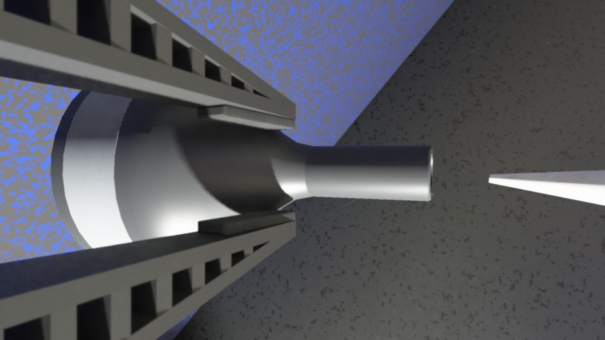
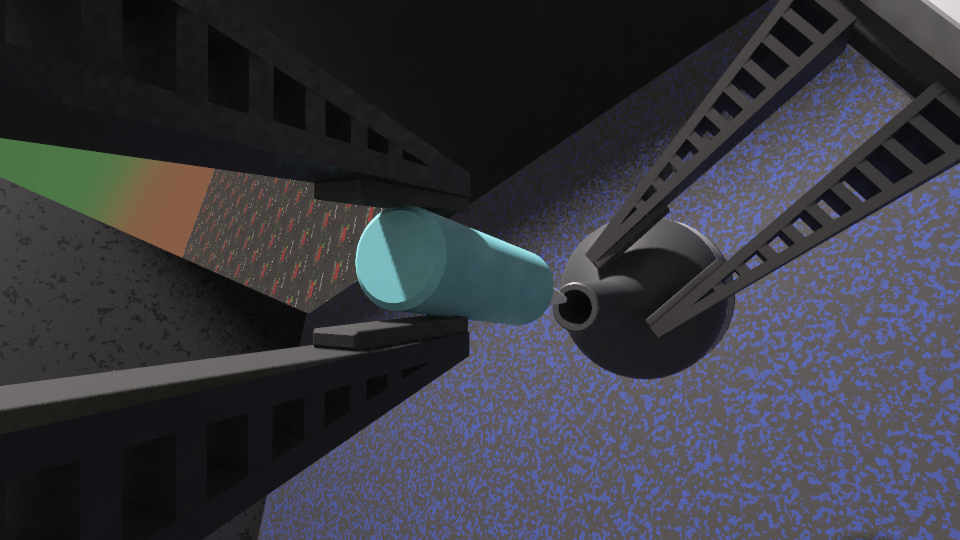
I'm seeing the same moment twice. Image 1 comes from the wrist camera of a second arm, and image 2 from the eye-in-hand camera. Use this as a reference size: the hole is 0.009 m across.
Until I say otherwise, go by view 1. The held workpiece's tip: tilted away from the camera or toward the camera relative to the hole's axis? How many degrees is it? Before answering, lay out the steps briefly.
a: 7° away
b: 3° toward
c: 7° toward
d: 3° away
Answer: If it were straight, the held workpiece would be seen about 94° from end-on
It's seen about 87° from end-on
Its tail end leans 94 - 87 = 7° toward the camera, so its tip points away from the camera
Answer: a

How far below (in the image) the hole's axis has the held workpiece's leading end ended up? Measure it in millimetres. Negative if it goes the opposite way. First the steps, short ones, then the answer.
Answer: Tip at (489, 178), hole at (431, 173)
Gap along the axis ≈ 11.7 mm
Pushed straight in, it lands at (430, 177)
Its miss has a component of 3.8 px down in the image
Scale that way ≈ 4.49 px/mm
Offset = 3.8 / 4.49 = 0.8 mm
Answer: 0.8

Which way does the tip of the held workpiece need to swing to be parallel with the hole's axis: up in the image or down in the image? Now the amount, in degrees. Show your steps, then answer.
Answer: Tip at (489, 178)
10 mm back along its center line: (544, 182)
If it were straight, that would be at (544, 179)
The difference has a component of 3.2 px down in the image
At about 5.01 px/mm, that's 3.2 / 5.01 = 0.6 mm
Its tail end leans asin(0.6 / 10) = 3° that way, so its tip points up in the image
Answer: Down, 3°

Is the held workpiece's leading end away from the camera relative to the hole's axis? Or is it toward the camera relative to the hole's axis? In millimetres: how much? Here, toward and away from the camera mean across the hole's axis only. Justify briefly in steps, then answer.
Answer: View 1: tip at (489, 178), hole at (431, 173)
View 2: tip at (563, 299), hole at (574, 307)
Let g be the gap along the axis, d the offset away from view 1's camera, and s the offset downward in view 1
s ≈ 0.8 mm
In view 1 it looks 11.6 mm out along the axis: 1.0 g + 0.05 d = 11.6
In view 2 it looks 2.3 mm out along the axis: 0.35 g + 0.8 d + 0.49 s = 2.3
Solving: g = 11.7 mm, d = -2.8 mm
Answer: Toward, 2.8 mm
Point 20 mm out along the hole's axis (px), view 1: (532, 175)
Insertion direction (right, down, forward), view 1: [-0.94, -0.02, 0.35]
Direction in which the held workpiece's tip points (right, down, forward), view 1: [-0.89, -0.08, 0.46]
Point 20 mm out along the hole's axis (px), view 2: (543, 312)
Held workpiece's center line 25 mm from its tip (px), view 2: (523, 289)
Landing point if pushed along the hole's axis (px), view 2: (580, 297)
